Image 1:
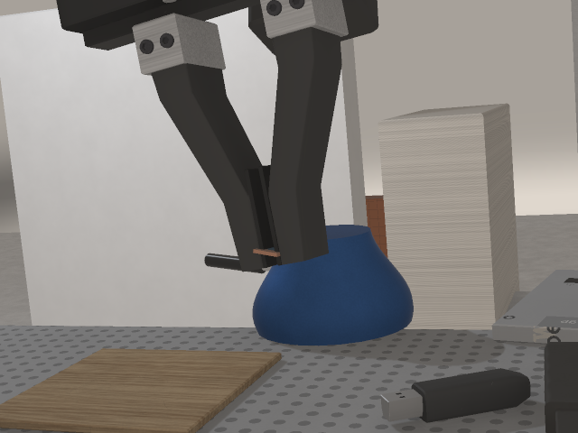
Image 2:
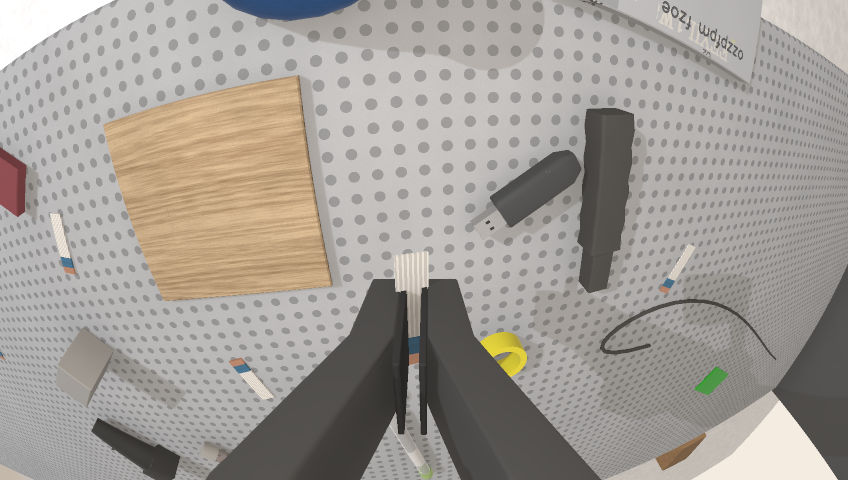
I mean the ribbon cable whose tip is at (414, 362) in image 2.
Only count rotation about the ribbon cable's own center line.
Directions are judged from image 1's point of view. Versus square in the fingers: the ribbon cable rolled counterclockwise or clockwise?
Clockwise
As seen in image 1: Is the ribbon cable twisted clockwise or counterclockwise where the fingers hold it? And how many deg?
Clockwise, 18.6°
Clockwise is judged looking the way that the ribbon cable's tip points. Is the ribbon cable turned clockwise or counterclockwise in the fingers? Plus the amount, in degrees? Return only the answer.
Counterclockwise, 18.6°
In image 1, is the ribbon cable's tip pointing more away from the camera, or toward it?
Toward
